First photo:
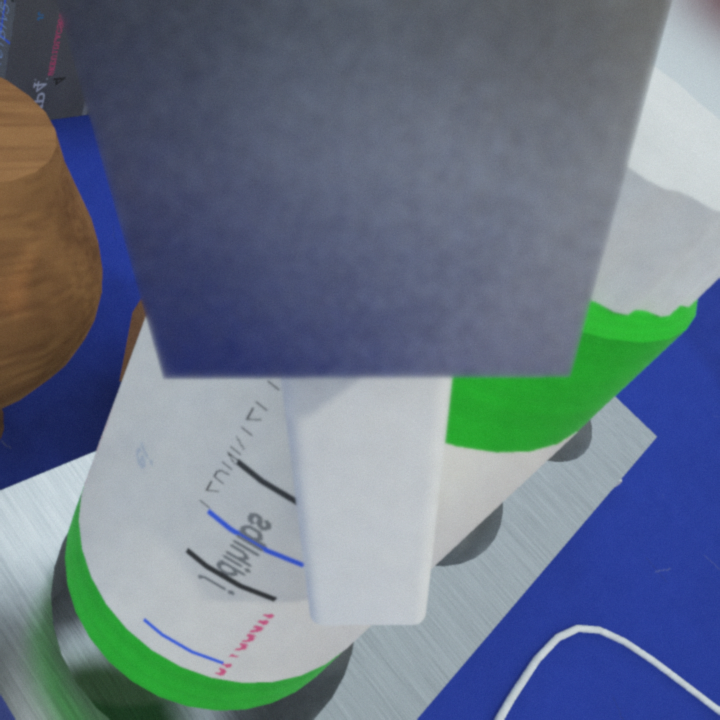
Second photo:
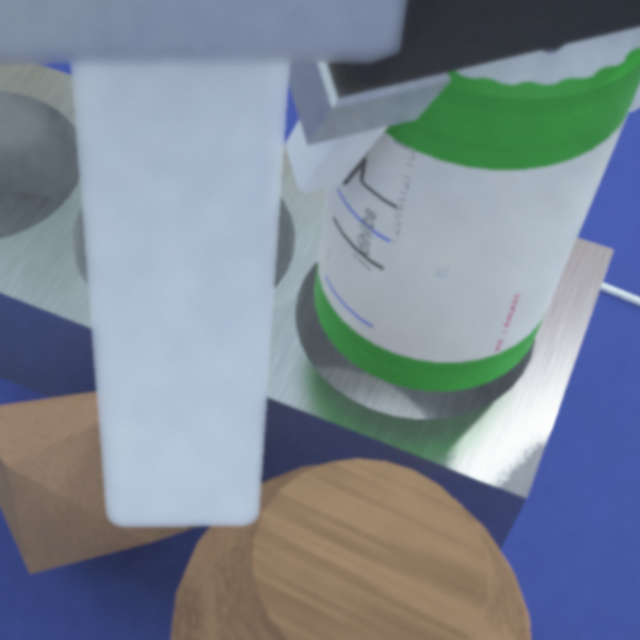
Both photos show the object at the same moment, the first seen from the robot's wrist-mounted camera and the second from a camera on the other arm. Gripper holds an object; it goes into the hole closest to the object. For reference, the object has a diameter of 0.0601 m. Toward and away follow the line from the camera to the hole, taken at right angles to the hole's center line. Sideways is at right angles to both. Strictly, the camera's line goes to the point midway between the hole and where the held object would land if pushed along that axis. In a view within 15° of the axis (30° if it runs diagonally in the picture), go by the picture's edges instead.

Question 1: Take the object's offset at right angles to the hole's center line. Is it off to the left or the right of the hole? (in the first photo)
left
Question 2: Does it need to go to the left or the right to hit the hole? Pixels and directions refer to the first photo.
right
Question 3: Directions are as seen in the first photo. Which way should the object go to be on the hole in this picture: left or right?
right
